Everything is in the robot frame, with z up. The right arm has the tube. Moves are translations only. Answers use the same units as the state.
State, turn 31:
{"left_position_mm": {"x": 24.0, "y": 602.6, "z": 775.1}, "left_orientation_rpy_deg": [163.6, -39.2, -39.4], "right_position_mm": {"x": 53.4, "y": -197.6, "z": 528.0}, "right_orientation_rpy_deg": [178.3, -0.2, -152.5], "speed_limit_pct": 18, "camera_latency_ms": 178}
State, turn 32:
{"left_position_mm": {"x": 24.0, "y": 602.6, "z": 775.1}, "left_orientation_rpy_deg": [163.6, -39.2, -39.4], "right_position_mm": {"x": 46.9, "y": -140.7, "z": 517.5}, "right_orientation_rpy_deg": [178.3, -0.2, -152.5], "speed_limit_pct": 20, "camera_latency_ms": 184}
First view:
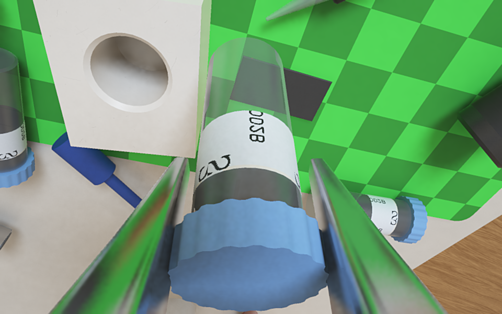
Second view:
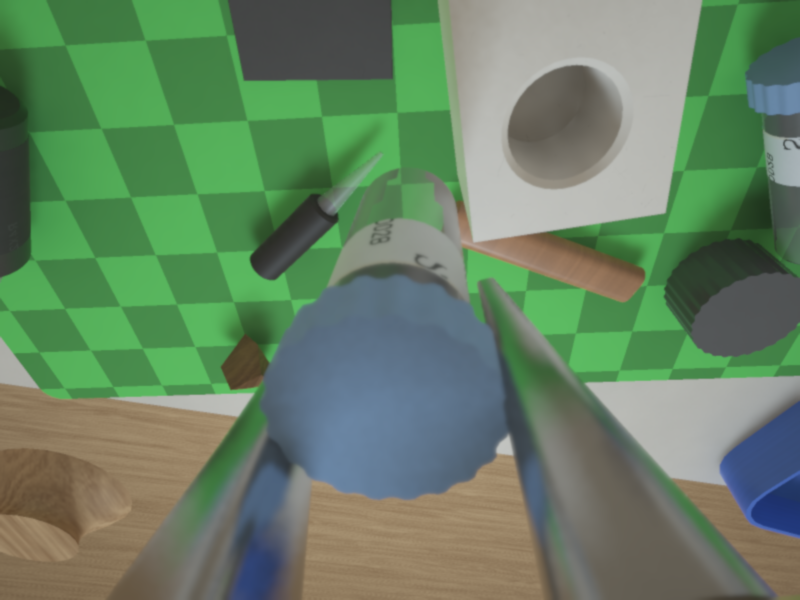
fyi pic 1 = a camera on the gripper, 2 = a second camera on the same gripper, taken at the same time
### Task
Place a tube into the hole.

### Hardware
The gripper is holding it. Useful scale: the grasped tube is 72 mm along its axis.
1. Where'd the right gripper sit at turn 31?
{"x": 53.4, "y": -197.6, "z": 528.0}
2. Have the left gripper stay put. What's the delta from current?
{"x": 0.0, "y": 0.0, "z": 0.0}
